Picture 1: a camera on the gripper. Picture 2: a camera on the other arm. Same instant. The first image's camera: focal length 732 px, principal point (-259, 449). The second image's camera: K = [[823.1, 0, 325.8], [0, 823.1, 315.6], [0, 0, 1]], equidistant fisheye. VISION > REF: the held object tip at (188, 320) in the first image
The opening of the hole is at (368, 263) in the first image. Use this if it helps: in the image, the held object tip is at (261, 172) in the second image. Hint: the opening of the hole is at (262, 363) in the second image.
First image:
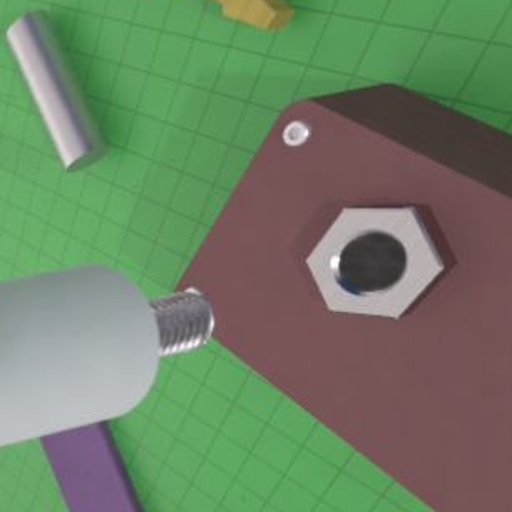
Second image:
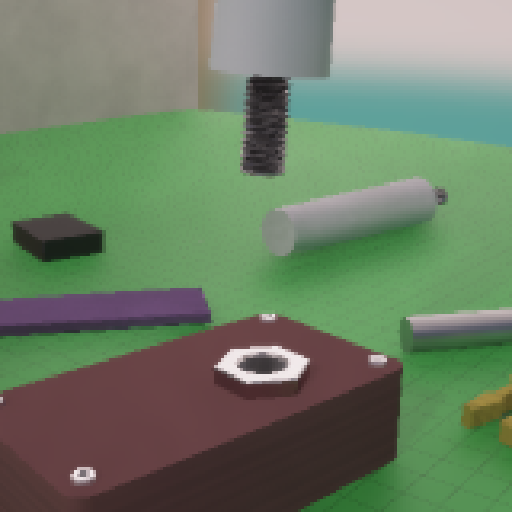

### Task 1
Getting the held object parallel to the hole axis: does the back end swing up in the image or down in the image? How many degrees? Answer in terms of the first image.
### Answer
3 deg down
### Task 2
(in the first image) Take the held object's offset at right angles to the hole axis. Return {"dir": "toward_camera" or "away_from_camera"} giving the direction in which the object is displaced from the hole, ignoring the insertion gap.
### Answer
{"dir": "away_from_camera"}
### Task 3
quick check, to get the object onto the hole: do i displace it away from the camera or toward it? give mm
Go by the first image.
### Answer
toward the camera, 1.9 mm
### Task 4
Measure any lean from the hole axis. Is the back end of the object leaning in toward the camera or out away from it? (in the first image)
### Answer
toward
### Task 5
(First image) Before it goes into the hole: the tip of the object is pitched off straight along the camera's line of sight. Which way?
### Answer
Away from the lens
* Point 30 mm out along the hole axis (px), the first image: (252, 298)
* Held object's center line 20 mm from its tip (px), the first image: (97, 341)
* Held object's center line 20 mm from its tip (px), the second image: (269, 78)
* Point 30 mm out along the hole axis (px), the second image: (263, 232)
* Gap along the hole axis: 4.27 cm
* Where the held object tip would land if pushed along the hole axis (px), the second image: (260, 359)
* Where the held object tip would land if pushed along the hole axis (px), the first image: (357, 269)
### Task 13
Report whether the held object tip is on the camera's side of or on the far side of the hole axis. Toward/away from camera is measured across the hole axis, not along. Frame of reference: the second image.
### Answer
Far side
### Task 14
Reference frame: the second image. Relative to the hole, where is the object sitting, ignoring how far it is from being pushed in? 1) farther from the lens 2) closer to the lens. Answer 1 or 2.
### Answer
1
